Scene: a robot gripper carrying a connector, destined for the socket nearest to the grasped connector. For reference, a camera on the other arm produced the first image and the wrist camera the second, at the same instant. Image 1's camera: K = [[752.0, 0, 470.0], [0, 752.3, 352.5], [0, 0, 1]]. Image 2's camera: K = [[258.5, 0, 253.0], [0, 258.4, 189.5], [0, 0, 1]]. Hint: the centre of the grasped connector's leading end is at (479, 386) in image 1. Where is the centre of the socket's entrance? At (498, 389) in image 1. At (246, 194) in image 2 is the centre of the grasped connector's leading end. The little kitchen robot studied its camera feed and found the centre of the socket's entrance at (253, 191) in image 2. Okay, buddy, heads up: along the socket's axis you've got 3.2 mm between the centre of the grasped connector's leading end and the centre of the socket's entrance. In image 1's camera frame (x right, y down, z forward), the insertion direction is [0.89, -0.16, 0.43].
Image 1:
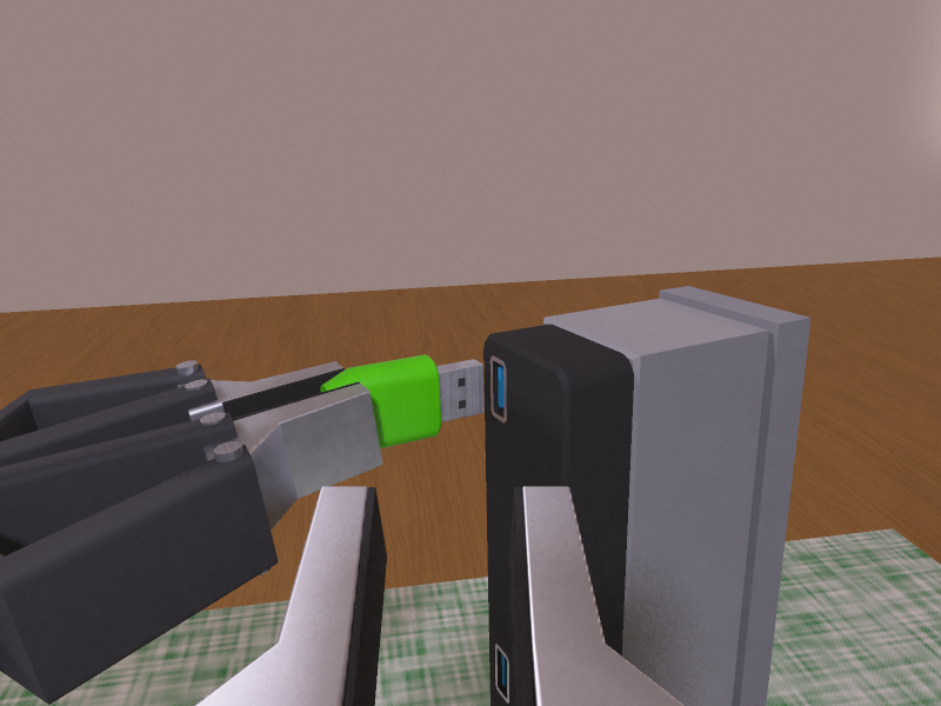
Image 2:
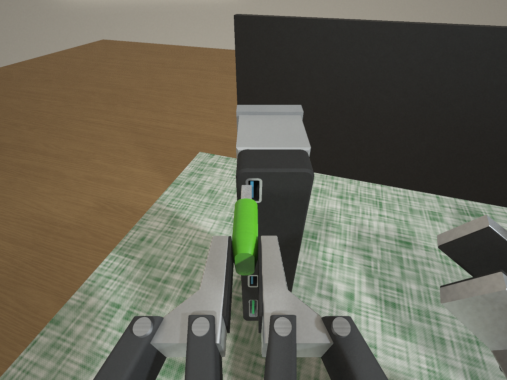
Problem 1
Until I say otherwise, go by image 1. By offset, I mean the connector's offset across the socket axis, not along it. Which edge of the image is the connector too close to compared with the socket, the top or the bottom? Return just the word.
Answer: top
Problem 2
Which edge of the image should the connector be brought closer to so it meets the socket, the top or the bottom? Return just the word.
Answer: bottom
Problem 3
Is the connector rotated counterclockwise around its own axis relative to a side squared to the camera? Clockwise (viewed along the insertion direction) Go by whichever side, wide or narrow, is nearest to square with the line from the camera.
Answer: No
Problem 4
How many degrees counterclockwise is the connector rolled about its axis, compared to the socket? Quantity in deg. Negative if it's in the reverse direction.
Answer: 0
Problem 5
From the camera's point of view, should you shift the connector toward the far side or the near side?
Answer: The near side
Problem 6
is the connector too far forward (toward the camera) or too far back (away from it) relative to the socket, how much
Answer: too far back, 2.8 mm
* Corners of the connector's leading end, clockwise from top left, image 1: (474, 358), (483, 363), (484, 413), (475, 407)
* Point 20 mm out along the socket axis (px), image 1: (418, 405)
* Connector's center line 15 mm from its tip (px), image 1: (419, 397)
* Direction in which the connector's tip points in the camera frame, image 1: [0.89, -0.16, 0.43]
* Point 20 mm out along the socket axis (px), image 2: (253, 223)
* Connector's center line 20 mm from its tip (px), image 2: (245, 228)
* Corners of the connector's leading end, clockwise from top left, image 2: (241, 184), (251, 184), (251, 204), (242, 204)
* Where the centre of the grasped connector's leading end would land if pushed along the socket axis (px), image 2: (247, 190)
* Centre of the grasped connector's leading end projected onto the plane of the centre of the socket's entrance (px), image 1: (491, 383)
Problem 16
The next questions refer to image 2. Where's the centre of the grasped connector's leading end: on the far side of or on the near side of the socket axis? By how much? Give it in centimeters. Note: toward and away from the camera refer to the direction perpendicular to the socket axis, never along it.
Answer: 0.04 cm to the near side
